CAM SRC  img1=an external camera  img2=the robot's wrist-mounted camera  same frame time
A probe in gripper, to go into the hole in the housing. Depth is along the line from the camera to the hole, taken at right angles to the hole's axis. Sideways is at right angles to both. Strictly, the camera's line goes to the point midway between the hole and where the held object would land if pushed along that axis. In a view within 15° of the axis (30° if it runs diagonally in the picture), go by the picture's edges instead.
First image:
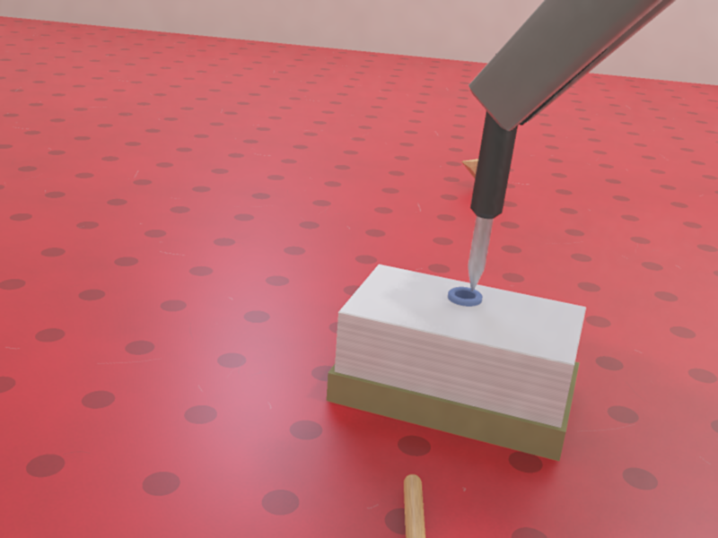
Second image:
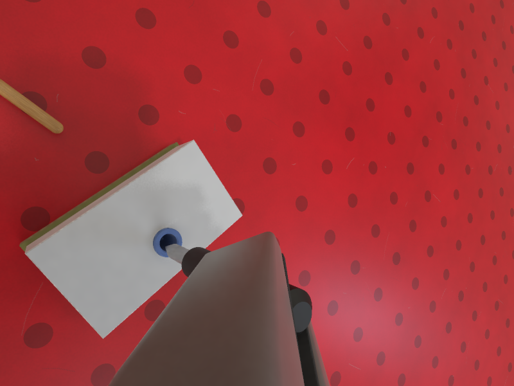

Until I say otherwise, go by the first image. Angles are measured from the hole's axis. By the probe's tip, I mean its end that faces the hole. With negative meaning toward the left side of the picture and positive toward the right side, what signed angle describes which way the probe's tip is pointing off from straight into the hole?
-2°

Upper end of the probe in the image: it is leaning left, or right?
right

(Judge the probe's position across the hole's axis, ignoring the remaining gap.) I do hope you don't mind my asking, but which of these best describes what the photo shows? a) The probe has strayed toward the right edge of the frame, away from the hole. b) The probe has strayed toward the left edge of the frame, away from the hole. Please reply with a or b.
a

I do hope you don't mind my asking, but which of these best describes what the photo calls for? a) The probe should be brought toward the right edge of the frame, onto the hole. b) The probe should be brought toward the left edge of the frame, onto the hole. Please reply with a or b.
b

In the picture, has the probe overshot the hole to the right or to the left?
It has overshot to the right.

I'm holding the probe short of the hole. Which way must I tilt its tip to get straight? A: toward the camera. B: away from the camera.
B

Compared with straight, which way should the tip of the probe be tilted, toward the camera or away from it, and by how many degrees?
Away from the camera, 4°

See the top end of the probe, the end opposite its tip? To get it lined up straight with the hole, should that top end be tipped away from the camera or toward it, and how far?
Toward the camera, 4 degrees.
